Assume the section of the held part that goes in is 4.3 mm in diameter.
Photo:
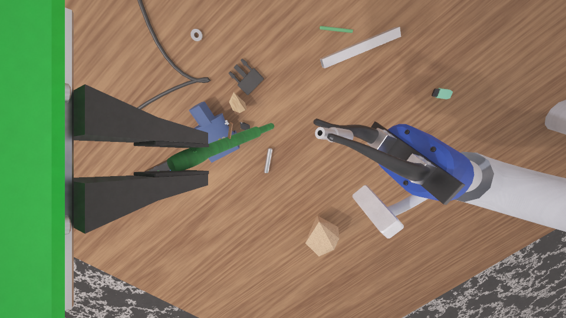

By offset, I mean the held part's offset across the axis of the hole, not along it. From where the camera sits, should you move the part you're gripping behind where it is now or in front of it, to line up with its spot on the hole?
In front

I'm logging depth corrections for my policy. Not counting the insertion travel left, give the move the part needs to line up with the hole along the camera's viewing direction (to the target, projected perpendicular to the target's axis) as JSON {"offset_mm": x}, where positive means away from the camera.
{"offset_mm": -7}

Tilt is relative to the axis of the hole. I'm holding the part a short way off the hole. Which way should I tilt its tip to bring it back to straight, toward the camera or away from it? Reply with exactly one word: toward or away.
toward

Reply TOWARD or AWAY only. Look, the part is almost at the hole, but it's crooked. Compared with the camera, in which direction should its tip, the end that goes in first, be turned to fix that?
TOWARD

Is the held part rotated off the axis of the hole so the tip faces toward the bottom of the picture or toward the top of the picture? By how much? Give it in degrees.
up, 19.7 deg
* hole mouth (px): [319, 133]
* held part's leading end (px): [272, 125]
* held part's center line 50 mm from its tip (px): [207, 151]
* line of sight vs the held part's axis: 44.0 deg
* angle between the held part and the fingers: 21.1 deg
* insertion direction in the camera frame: [0.69, 0.00, 0.72]
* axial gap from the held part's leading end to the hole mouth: 43 mm
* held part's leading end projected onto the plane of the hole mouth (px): [312, 131]
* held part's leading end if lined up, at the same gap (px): [280, 127]
